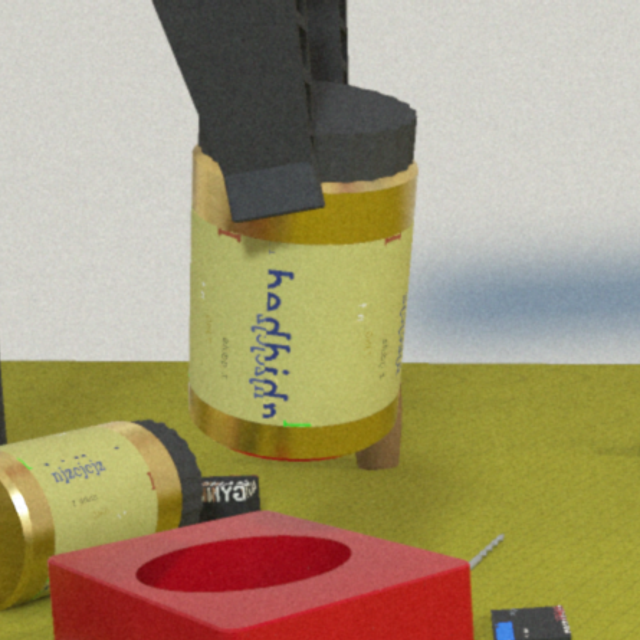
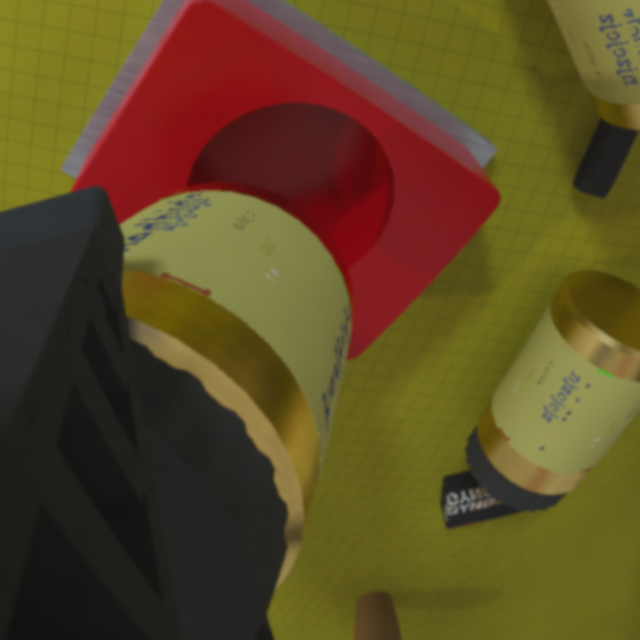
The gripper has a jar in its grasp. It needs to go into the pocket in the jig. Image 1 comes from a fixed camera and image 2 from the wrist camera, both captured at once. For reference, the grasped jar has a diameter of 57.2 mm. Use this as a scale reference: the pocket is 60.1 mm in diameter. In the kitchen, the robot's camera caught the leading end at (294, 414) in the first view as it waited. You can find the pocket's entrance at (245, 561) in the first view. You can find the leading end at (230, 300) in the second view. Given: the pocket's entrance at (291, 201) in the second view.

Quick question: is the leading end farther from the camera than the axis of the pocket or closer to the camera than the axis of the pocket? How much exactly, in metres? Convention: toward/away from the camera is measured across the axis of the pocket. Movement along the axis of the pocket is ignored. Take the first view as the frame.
0.005 m closer
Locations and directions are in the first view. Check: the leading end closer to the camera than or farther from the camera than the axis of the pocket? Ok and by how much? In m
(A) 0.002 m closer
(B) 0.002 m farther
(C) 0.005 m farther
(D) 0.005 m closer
D
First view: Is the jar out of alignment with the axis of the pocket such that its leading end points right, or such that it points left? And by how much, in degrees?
5° left
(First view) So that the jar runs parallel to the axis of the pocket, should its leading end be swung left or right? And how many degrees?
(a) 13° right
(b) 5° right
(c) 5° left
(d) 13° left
b
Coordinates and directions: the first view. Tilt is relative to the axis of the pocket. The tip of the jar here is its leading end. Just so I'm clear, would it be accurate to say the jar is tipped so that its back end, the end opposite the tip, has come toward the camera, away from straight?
Yes
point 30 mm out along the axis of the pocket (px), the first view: (238, 457)
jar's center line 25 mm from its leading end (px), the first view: (298, 332)
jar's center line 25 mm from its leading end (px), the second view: (198, 345)
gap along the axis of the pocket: 0.042 m
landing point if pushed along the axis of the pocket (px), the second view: (232, 210)
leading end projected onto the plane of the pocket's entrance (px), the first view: (303, 560)
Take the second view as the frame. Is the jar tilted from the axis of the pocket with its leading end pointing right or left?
right
